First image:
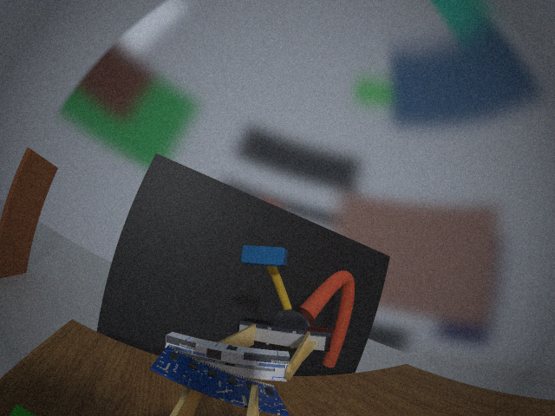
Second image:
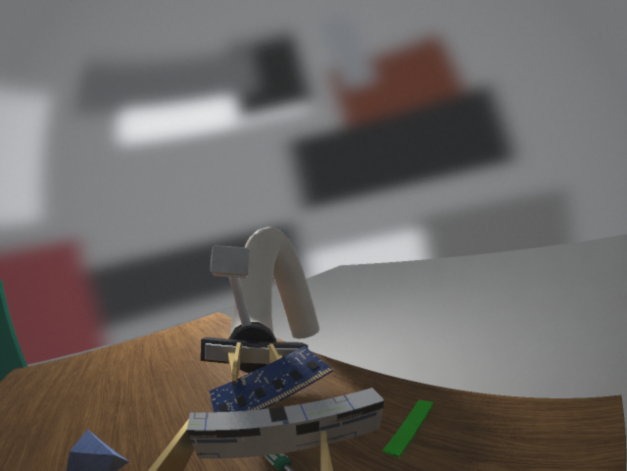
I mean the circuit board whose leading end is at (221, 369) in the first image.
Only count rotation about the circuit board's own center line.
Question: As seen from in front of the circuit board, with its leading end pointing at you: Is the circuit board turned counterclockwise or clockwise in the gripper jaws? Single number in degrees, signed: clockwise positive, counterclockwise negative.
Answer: -25
